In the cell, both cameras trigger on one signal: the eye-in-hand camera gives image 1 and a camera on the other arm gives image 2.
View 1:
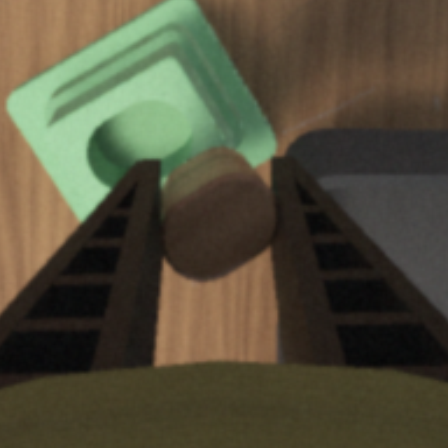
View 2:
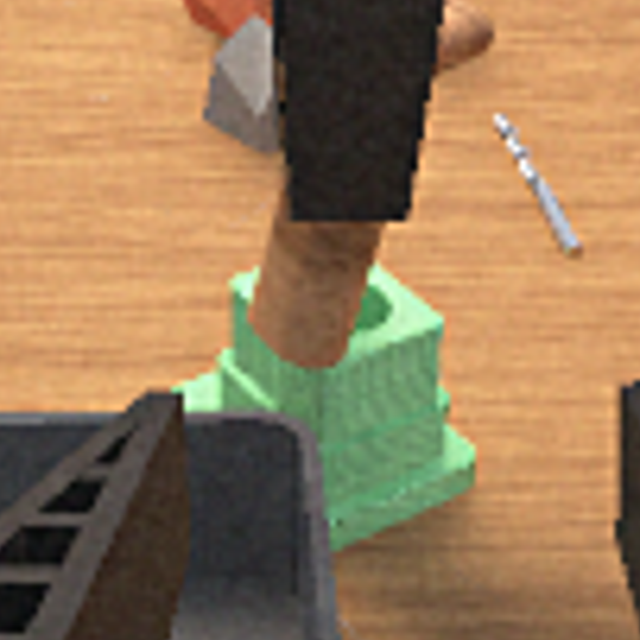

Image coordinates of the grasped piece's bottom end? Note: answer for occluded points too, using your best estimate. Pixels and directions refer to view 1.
[207, 187]
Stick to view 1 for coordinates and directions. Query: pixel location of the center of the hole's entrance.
[139, 146]
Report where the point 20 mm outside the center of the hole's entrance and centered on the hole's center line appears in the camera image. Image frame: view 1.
[132, 179]
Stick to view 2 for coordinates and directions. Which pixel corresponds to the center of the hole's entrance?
[335, 299]
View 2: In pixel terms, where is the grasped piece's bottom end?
[295, 336]
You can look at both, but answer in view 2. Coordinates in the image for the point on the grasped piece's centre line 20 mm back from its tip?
[325, 230]
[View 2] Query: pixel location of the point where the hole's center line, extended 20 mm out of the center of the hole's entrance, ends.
[339, 191]
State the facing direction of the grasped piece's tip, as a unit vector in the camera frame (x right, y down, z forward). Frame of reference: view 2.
[-0.27, 0.78, 0.56]
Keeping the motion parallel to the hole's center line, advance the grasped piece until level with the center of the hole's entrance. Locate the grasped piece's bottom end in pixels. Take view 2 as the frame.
[295, 346]
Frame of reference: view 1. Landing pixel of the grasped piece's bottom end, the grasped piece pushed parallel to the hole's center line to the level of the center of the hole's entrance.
[207, 184]
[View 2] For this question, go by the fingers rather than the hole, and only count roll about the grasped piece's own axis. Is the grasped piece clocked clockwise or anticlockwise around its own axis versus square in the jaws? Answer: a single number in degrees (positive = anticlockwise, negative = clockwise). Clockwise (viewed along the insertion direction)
31
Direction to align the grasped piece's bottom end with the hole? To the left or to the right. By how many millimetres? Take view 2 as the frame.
right, 6.1 mm
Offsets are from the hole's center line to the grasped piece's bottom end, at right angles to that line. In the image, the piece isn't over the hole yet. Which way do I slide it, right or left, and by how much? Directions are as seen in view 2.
Right, 6.1 mm
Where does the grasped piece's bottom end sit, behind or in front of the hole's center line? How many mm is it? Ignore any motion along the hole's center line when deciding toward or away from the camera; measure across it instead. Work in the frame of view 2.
in front, 13.1 mm
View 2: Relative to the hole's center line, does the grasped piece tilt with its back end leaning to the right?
yes
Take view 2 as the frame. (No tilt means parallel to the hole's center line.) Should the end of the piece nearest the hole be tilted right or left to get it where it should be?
right
